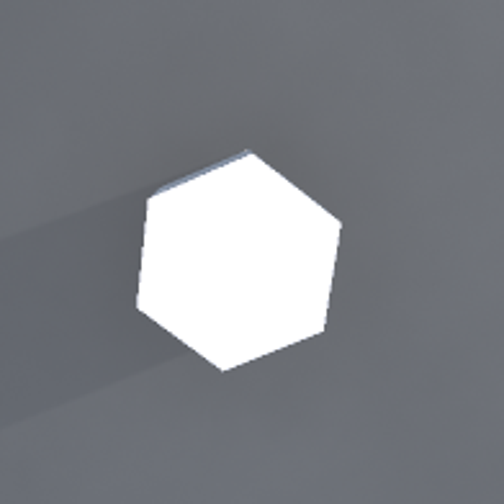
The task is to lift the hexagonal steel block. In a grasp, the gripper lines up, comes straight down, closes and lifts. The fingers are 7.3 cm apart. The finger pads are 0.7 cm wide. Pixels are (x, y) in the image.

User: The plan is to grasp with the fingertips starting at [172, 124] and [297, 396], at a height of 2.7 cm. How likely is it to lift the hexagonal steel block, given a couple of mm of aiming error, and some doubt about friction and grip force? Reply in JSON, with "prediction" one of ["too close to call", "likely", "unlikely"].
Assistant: {"prediction": "likely"}
